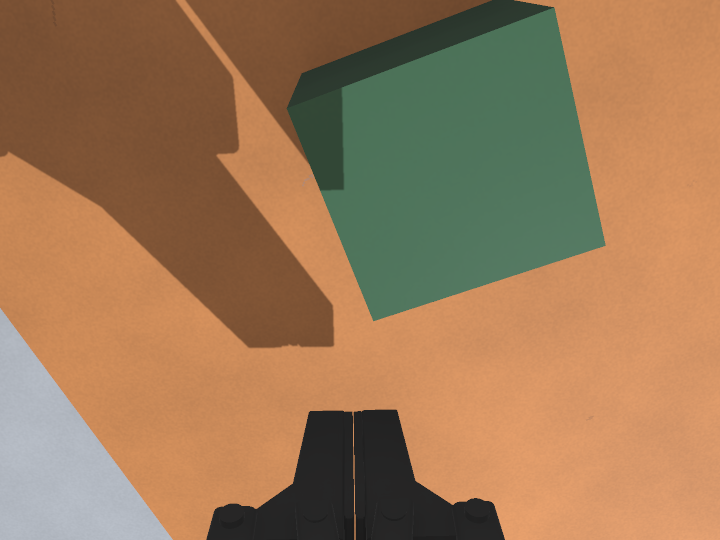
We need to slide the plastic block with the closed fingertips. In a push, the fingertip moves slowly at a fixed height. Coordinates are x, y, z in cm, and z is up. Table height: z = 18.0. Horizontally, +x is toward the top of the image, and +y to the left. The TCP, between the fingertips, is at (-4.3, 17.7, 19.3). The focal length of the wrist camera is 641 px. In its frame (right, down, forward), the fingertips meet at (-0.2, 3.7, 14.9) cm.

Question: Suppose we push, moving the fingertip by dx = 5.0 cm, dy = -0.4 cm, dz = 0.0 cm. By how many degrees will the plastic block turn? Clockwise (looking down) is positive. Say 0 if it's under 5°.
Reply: 13

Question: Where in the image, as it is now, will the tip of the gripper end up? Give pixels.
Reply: (374, 230)

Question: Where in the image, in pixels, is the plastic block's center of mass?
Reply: (439, 151)

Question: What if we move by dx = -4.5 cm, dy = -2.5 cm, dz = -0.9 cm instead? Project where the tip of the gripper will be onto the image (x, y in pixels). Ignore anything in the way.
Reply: (445, 537)

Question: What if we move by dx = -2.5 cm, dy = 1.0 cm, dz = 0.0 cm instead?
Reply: (313, 510)
